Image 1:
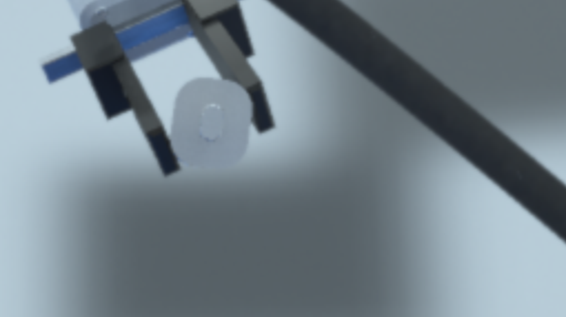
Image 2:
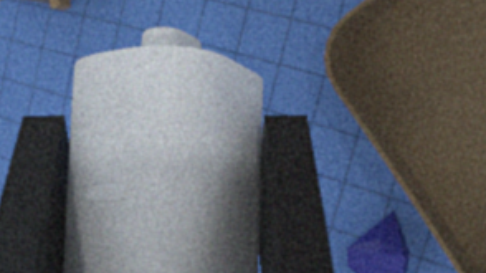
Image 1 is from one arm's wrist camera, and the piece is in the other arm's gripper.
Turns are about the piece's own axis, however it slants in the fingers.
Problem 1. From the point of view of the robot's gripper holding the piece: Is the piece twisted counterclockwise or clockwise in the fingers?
Counterclockwise
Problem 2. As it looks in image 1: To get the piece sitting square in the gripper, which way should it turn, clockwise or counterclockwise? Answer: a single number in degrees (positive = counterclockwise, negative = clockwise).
31.2
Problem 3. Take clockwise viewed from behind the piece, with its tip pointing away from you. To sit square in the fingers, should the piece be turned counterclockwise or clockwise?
Clockwise
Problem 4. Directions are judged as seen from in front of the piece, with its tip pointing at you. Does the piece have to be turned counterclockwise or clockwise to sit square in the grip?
Counterclockwise
